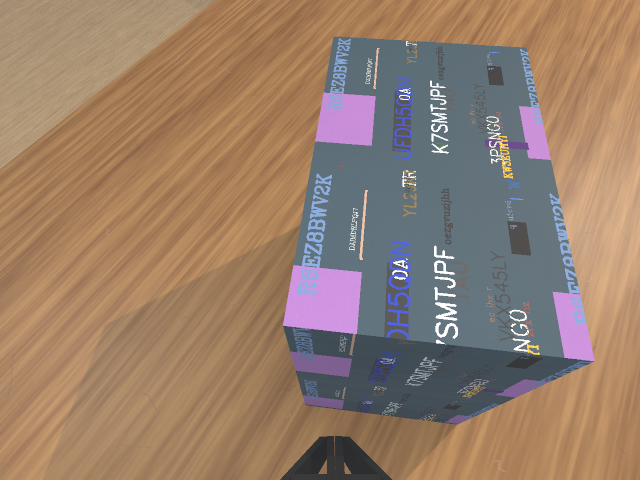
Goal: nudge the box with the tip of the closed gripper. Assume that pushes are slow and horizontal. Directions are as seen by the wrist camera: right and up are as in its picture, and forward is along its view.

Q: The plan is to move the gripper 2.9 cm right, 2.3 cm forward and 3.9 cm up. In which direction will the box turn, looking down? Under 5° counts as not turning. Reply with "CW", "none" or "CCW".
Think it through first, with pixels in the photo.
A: The push goes from (334, 447) to (433, 268).
In the photo, it goes mostly up.
The center of mass is at (401, 249). Projected to the push's height, it's at (409, 223).
The push's line passes right of the center of mass.
Pushing up, right of the center of mass, turns it counterclockwise.
Answer: CCW

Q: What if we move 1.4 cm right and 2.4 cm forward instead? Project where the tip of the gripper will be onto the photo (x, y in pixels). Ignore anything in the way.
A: (381, 404)

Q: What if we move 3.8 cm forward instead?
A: (330, 387)
